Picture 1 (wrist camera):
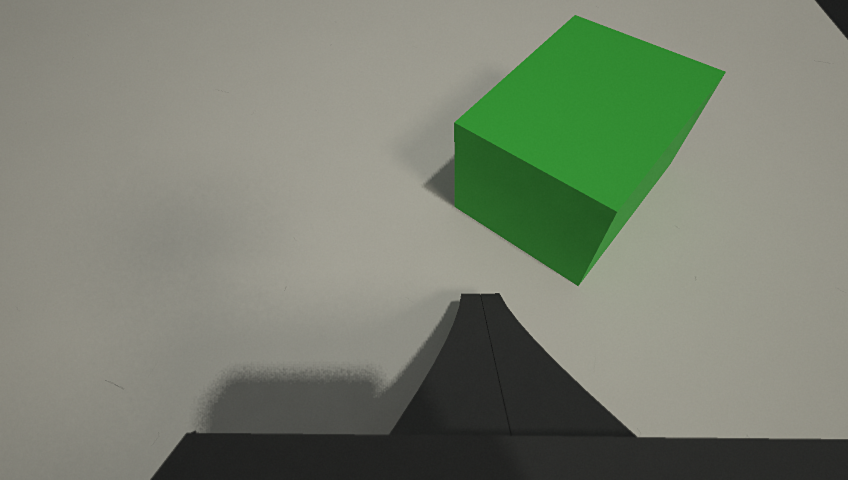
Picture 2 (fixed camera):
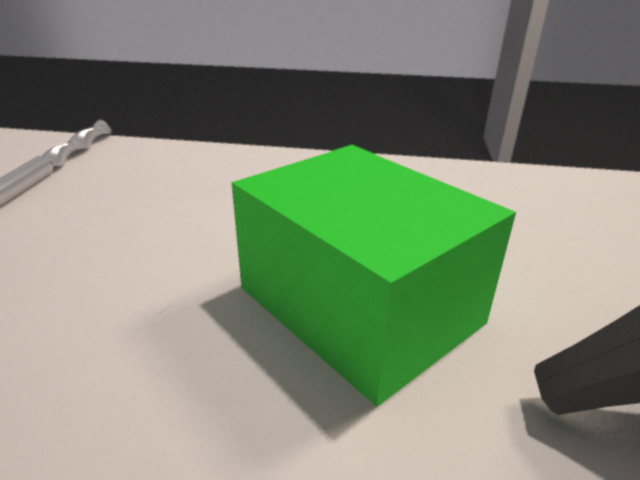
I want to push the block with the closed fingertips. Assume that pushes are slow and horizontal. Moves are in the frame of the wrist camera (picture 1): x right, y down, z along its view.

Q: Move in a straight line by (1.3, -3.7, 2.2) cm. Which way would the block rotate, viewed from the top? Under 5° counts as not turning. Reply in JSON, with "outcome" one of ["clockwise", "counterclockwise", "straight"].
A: {"outcome": "clockwise"}
